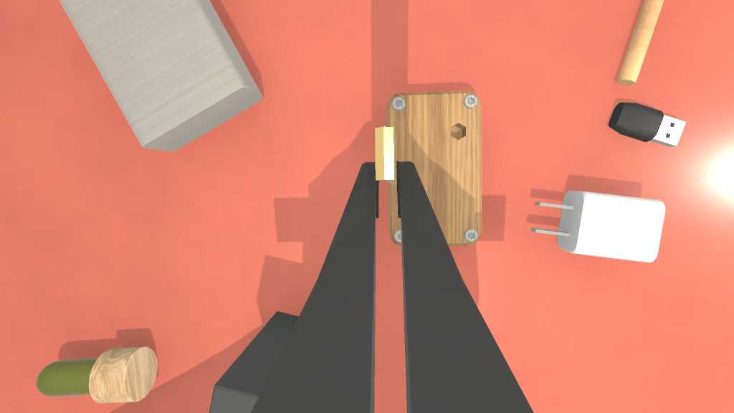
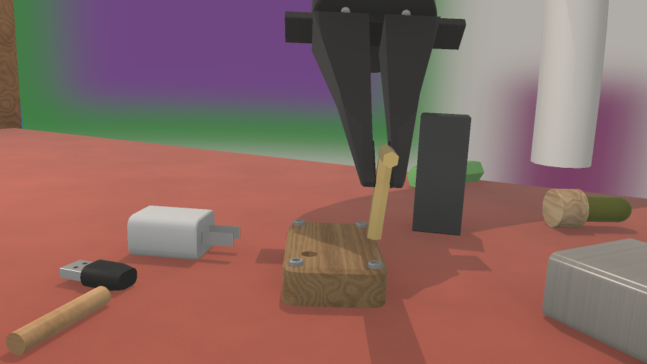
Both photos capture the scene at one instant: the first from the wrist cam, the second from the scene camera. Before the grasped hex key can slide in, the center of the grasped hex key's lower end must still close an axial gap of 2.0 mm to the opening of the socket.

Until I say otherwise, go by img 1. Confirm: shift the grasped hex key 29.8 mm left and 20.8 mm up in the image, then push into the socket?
Not yet. That move goes the wrong way. Swing the grasped hex key's back end 5° right and 3° down in the image, pivoting on its leading end. Shift the grasped hex key 29.8 mm right and 20.8 mm up in the image. Then slide it straight in.
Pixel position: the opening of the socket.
(458, 131)
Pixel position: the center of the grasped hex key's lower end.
(393, 176)
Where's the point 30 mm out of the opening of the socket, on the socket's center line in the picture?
(473, 121)
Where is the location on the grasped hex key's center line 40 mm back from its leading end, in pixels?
(385, 169)
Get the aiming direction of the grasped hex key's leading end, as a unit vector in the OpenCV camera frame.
[0.14, -0.02, 0.99]
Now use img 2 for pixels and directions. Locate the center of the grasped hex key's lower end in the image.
(373, 238)
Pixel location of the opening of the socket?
(309, 254)
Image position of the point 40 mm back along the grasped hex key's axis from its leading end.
(386, 155)
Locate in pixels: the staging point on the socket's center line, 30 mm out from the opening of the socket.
(311, 186)
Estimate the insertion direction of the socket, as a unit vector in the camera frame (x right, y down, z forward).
[-0.04, 0.98, 0.19]
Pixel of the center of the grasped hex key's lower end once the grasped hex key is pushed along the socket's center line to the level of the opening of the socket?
(373, 242)
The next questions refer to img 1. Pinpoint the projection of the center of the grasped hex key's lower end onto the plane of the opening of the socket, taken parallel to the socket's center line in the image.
(393, 176)
